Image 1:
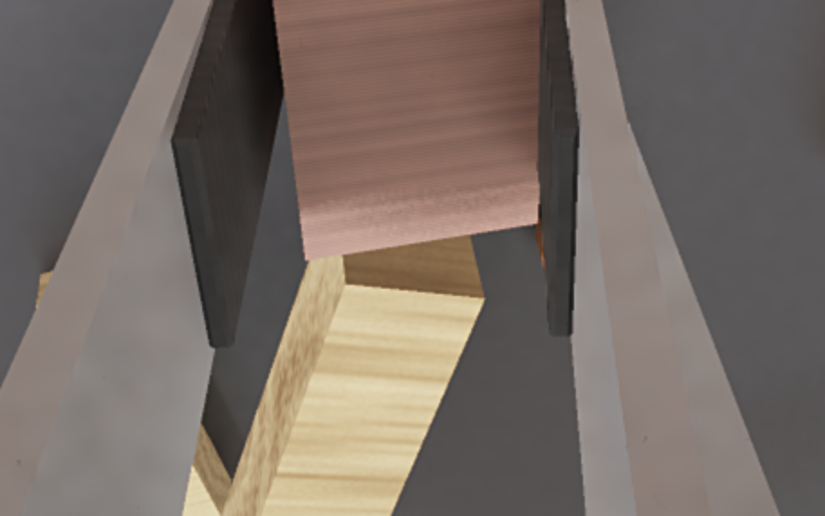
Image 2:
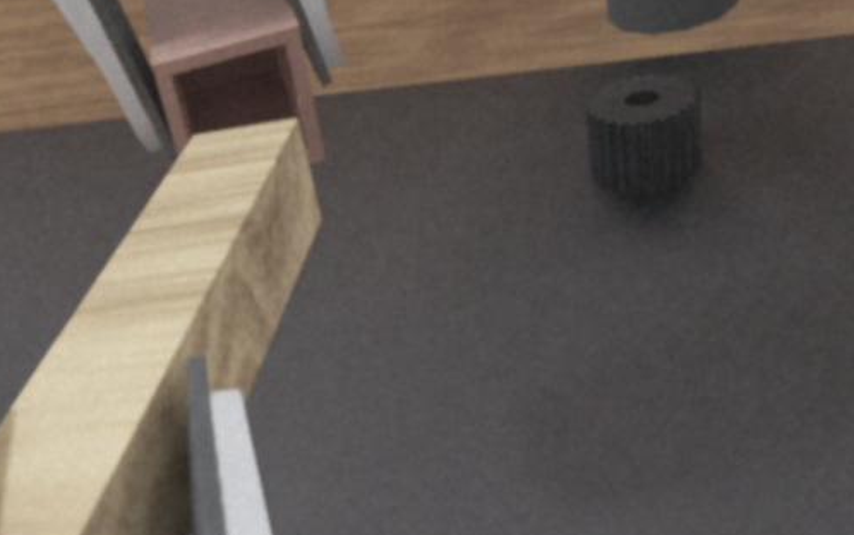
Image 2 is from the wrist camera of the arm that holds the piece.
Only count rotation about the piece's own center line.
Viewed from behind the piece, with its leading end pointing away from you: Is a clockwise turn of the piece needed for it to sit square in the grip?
yes
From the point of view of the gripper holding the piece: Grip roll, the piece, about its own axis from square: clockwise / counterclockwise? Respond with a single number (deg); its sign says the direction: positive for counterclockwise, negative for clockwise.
+16
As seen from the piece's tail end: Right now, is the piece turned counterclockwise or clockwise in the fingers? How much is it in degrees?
16° counterclockwise
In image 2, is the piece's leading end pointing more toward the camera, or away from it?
away
